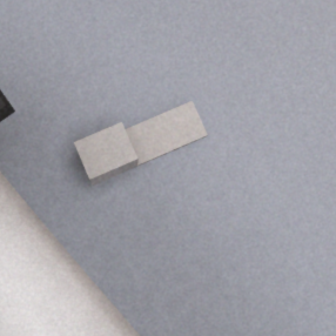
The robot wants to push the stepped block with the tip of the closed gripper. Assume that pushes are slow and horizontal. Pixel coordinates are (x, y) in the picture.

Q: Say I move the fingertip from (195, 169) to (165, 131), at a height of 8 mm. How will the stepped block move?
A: It slides, and turns counterclockwise by about 20° (seen from above).
